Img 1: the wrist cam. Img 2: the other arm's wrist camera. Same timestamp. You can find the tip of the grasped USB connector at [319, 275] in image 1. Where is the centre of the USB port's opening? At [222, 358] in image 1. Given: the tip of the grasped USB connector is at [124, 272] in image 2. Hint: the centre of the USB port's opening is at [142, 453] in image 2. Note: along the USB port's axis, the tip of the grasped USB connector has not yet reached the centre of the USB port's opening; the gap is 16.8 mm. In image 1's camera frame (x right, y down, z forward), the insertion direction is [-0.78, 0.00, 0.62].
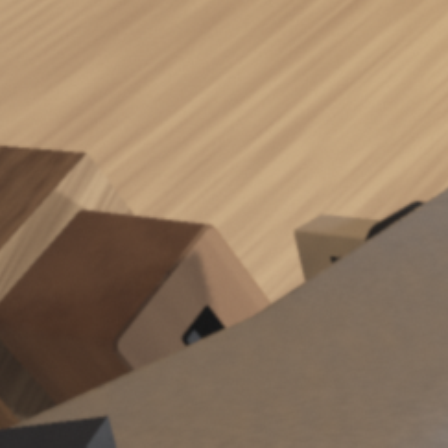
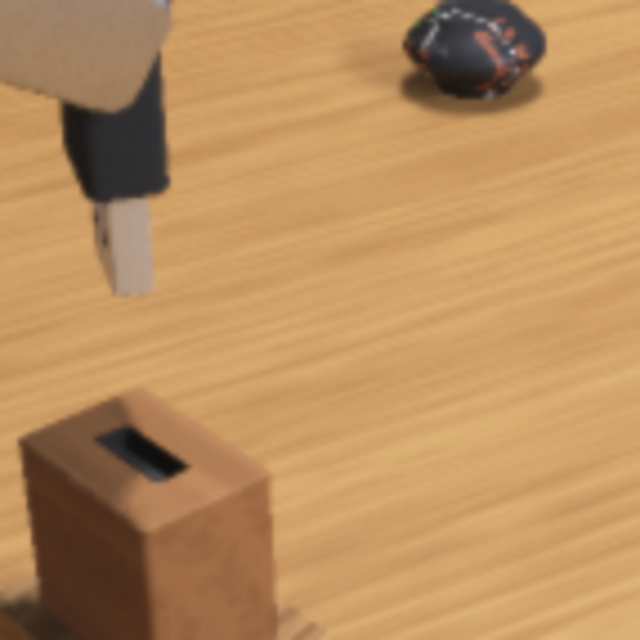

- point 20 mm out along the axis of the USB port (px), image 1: [352, 383]
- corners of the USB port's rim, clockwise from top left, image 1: [207, 303], [263, 376], [238, 412], [179, 338]
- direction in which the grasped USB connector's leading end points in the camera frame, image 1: [-0.79, 0.01, 0.61]
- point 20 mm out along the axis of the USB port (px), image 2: [127, 292]
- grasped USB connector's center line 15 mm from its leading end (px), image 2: [114, 145]
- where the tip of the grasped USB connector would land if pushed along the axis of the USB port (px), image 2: [137, 403]
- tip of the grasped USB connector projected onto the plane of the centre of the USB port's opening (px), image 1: [211, 260]

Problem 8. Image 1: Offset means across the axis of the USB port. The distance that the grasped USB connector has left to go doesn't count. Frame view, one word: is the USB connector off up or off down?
up

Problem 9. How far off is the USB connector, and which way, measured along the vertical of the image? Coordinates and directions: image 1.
10 mm toward the top

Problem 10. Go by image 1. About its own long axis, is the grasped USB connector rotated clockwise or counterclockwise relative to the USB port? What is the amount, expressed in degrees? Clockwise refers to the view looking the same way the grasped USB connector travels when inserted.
clockwise, 24°

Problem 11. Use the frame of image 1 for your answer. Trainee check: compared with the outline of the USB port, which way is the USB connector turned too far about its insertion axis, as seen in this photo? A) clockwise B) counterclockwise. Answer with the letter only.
A

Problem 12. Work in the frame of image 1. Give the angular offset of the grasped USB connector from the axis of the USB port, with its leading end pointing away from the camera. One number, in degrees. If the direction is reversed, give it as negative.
0

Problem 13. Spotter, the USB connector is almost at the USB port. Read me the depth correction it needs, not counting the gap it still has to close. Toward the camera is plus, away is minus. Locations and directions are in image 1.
-4 mm

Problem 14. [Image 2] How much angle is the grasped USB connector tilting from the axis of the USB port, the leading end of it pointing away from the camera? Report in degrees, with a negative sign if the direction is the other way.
0
